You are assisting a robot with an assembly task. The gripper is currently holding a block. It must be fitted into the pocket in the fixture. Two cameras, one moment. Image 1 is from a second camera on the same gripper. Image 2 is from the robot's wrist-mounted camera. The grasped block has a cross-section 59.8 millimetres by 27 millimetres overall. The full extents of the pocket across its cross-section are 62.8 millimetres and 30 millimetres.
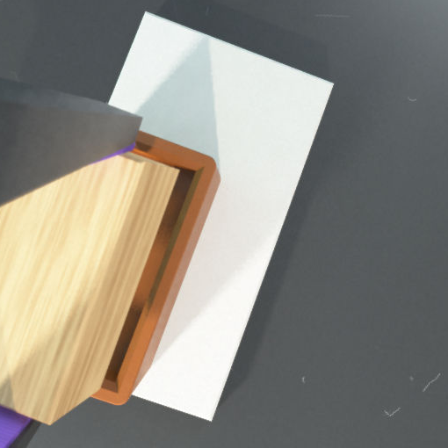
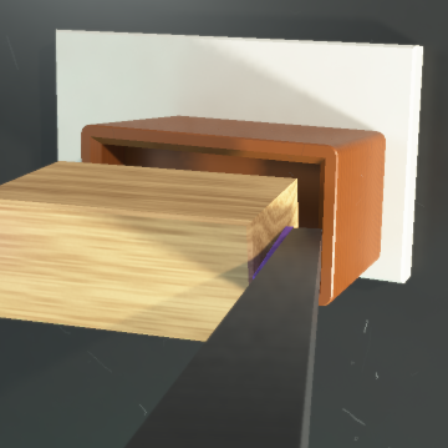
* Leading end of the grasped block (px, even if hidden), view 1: [93, 261]
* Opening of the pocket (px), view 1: [103, 256]
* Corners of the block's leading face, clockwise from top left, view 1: [86, 139], [176, 172], [99, 384], [9, 349]
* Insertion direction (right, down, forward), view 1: [-0.11, 0.08, 0.99]
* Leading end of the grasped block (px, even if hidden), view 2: [180, 222]
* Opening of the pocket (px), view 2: [201, 212]
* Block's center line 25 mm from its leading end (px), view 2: [121, 265]
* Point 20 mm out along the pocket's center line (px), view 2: [153, 229]
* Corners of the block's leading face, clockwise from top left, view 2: [65, 163], [295, 180], [297, 282], [76, 259]
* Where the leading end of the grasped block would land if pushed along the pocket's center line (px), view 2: [204, 213]
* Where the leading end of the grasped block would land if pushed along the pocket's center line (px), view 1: [102, 259]
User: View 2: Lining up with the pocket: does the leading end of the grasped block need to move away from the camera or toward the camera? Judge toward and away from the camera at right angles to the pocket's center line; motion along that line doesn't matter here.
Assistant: Away
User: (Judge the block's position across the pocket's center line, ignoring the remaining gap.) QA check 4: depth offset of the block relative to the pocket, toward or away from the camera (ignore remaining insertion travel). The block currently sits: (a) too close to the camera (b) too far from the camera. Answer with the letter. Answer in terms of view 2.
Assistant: a
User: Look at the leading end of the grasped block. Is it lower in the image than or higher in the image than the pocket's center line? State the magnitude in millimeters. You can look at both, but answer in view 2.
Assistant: Lower, 0.5 mm
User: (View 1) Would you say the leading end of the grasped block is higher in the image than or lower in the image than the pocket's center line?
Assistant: Lower
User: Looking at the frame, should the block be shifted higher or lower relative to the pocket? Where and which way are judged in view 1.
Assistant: Higher
